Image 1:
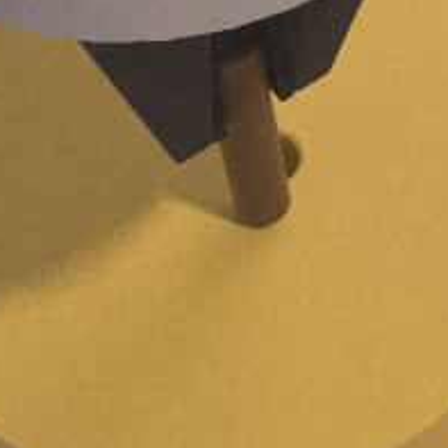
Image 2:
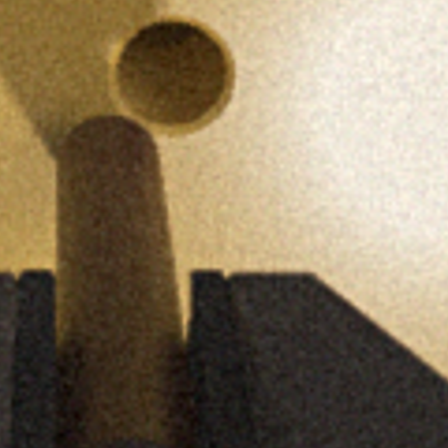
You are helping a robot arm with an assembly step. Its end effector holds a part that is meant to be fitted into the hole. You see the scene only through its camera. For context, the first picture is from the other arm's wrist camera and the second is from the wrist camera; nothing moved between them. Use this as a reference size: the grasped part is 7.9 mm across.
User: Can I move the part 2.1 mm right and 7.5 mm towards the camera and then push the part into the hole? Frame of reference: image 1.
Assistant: No. That move goes the wrong way. Shift the part 2.1 mm right and 7.5 mm away from the camera. Then guide it straight in.

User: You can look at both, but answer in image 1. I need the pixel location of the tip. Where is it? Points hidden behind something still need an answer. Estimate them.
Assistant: [262, 202]

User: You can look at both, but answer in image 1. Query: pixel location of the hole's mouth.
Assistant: [268, 157]

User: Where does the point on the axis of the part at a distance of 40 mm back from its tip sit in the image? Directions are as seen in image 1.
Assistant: [229, 51]

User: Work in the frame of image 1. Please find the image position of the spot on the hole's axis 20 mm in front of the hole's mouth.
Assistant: [254, 85]

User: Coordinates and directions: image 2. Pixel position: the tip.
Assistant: [108, 160]

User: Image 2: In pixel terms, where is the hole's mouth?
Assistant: [171, 76]

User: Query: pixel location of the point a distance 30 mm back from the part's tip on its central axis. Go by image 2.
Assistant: [121, 368]

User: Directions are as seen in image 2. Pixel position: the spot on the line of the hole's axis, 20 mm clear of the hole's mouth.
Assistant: [191, 187]

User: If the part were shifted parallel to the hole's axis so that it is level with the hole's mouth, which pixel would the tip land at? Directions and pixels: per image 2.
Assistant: [108, 153]

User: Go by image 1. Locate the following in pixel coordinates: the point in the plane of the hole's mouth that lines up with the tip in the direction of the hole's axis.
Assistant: [263, 206]

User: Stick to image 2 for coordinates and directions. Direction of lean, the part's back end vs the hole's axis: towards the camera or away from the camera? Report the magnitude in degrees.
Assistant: 0°
